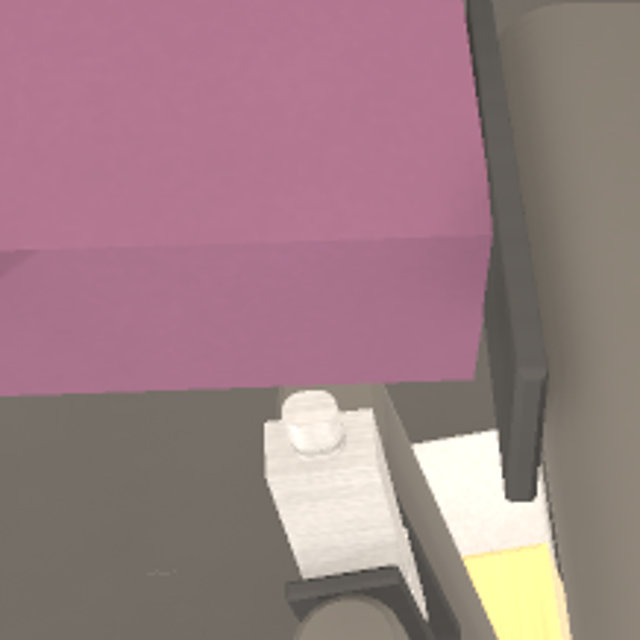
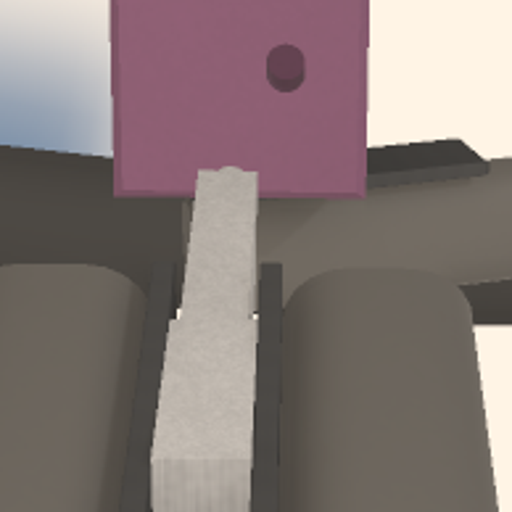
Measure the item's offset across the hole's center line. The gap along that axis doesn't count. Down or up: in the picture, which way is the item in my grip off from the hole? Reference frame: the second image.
down
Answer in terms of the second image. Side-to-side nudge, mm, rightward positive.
4.1 mm
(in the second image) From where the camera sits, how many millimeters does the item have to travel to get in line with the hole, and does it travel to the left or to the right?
4.1 mm, to the right
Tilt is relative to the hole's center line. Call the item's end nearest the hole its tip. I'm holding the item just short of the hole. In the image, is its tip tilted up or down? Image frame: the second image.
Up
